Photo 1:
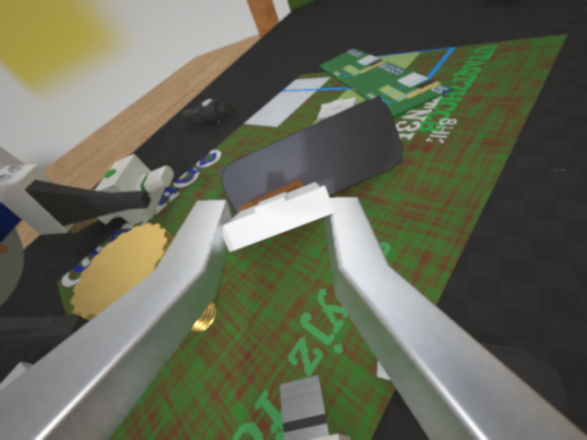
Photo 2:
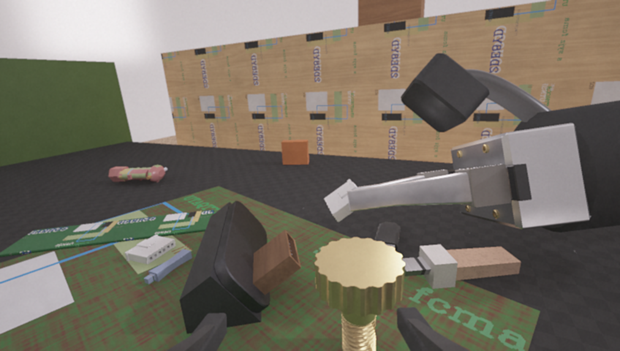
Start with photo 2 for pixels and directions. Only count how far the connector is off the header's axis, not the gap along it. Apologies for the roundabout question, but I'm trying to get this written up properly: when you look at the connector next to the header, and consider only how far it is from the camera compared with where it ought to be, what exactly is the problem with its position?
It's too far from the camera

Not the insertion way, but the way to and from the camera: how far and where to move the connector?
5.2 mm closer to the camera

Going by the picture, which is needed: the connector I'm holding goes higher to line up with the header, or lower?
lower

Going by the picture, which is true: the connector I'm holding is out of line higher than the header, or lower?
higher
